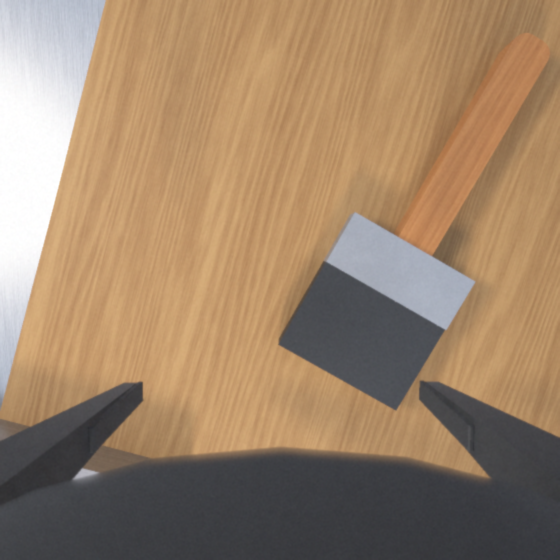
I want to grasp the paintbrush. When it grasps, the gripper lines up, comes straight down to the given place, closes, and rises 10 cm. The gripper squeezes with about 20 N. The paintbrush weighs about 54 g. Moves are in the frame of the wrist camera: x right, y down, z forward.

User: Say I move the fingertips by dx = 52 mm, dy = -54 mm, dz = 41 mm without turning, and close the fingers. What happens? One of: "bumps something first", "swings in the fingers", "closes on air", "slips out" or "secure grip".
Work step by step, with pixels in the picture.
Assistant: Open fingertips: [282, 253] and [497, 252]
Their height above the table: 5 mm
Way in: clear.
The fingers overlap it by 8 mm from their tips.
Width at the pads: 50 mm
Once gripped, the pads press on it about 30° from head-on.
Weight: about 54 g
Center of mass: [404, 257], 7 mm horizontally from the middle of where it's gripped
The pads can hold that.
Answer: secure grip

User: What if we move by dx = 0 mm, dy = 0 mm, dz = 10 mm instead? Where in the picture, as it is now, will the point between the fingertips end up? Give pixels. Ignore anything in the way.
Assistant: [280, 383]

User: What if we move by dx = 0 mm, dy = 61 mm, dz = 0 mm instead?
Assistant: [281, 552]

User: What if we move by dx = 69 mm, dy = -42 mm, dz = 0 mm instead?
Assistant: [465, 277]

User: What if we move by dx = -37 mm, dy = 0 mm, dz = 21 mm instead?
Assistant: [194, 376]
